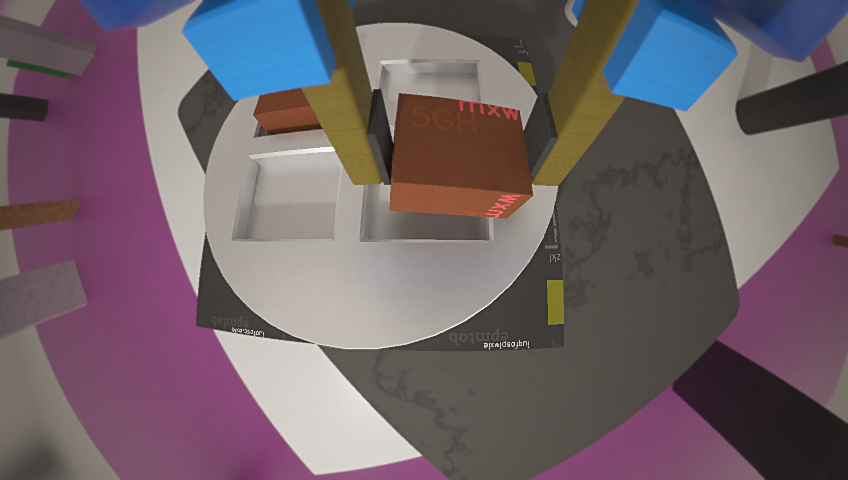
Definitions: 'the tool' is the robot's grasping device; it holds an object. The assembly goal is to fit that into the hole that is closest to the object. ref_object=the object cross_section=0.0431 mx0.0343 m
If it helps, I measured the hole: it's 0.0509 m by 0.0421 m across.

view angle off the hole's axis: 23.4°
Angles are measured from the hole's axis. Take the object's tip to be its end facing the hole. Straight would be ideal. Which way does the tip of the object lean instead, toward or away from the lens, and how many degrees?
Toward the lens, 2.3°
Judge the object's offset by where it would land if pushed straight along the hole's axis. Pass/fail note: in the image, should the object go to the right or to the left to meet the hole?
To the left
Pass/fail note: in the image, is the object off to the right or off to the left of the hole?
Off to the right
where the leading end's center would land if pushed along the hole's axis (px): (448, 186)
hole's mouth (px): (427, 189)
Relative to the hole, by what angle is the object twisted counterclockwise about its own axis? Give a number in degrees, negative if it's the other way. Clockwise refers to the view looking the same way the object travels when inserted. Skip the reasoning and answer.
0.5
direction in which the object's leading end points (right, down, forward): [-0.15, 0.25, 0.96]
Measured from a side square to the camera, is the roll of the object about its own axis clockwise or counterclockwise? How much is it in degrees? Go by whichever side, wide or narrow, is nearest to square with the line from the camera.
counterclockwise, 23.4°
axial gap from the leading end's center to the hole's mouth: 13.7 mm
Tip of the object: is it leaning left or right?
Left.
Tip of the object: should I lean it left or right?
Right.
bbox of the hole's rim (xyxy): [363, 147, 490, 239]
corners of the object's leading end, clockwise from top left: (394, 130), (498, 141), (506, 218), (389, 210)
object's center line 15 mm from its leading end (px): (459, 151)
